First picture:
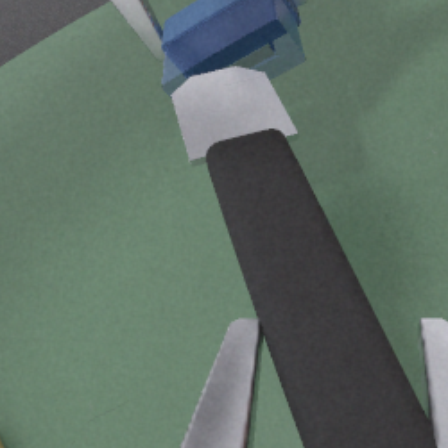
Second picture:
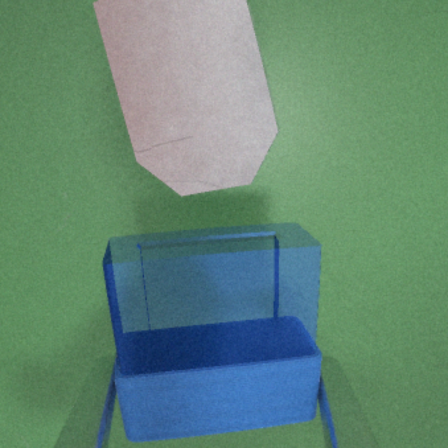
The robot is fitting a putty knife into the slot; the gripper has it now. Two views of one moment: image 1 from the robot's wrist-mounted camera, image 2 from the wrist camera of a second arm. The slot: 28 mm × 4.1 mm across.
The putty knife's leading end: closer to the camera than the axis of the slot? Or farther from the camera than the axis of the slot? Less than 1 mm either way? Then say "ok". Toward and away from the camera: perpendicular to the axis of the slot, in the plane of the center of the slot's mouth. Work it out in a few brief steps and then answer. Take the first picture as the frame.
The first picture: tip at [213, 72], slot at [232, 72]
The second picture: tip at [215, 189], slot at [209, 239]
Let g be the gap along the axis, d the offset away from the first picture's camera, and s the offset to the right in the first picture
s ≈ -5.6 mm
In the first picture it looks -0.4 mm out along the axis: 0.54 g + 0.84 d + 0.02 s = -0.4
In the second picture it looks 8.8 mm out along the axis: 0.96 g + 0.26 d + 0.13 s = 8.8
Solving: g = 12.1 mm, d = -8.1 mm
Answer: Closer
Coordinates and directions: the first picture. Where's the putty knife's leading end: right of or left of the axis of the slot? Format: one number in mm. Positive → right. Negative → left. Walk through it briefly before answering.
Tip at [213, 72], slot at [232, 72]
Gap along the axis ≈ 12.2 mm
Pushed straight in, it lands at [213, 51]
Its miss has a component of 18.8 px left
Scale that way ≈ 3.33 px/mm
Offset = 18.8 / 3.33 = 5.6 mm
Answer: -5.6
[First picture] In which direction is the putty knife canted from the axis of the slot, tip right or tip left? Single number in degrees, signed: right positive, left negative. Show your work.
Tip at [213, 72]
50 mm back along its center line: [256, 178]
If it were straight, that would be at [216, 195]
The difference has a component of 40.7 px right
At about 4.55 px/mm, that's 40.7 / 4.55 = 8.9 mm
Its tail end leans asin(8.9 / 50) = 10° that way, so its tip points left
Answer: -10
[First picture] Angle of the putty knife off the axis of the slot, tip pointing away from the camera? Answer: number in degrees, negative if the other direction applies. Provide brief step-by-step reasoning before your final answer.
If it were straight, the putty knife would be seen about 33° from end-on
It's seen about 30° from end-on
Its tail end leans 33 - 30 = 3° closer to the camera, so its tip points farther from the camera
Answer: 3
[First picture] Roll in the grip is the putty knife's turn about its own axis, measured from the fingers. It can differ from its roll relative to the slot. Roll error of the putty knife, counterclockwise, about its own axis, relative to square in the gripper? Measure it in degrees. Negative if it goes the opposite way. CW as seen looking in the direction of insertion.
1
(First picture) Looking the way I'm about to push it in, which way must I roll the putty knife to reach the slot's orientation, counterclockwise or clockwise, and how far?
Counterclockwise, 26°.
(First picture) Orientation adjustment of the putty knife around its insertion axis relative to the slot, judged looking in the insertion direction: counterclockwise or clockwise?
counterclockwise
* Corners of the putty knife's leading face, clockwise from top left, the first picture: [190, 76], [235, 66], [236, 69], [191, 79]
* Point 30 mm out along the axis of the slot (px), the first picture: [236, 132]
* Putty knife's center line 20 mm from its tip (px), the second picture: [187, 78]
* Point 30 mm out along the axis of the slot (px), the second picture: [201, 89]
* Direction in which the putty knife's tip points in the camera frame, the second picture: [0.23, 0.87, 0.43]
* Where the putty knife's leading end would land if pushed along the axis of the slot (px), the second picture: [218, 255]
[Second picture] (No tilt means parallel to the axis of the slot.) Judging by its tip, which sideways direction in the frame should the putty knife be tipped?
Left
